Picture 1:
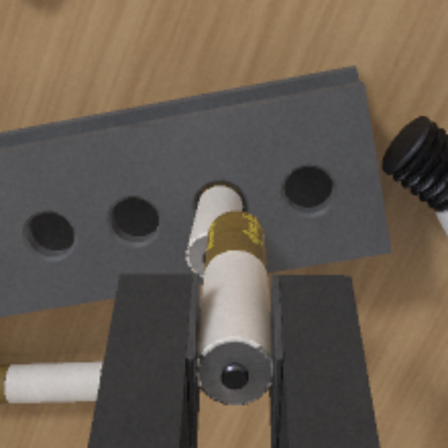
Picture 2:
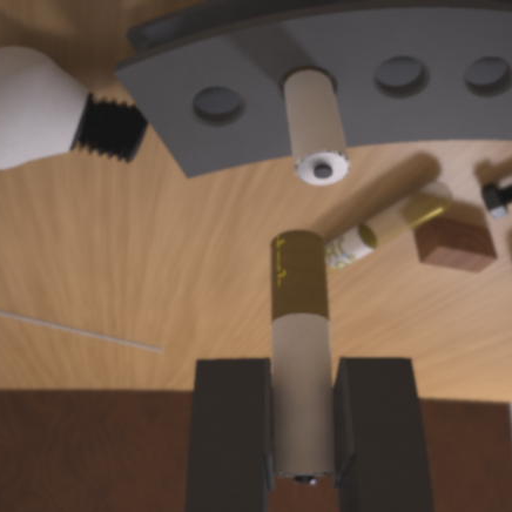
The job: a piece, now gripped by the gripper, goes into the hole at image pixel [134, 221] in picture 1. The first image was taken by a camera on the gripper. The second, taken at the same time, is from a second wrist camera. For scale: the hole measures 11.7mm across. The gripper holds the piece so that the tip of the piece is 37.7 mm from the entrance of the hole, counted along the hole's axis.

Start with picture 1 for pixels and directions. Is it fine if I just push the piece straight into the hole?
No. Swing the piece's tail end 2 degrees left, pivoting on its tip. Shift the piece 21 mm left and 20 mm away from the camera. Then slide it straight in.
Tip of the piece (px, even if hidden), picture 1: (236, 236)
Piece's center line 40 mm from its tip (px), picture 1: (234, 356)
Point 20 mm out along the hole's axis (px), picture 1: (118, 258)
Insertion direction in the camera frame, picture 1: [0.04, -0.30, 0.95]
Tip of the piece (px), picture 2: (297, 242)
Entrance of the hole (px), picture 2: (401, 77)
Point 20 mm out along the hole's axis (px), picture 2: (424, 134)
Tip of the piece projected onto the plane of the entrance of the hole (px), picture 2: (283, 118)
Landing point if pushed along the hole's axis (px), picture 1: (243, 168)
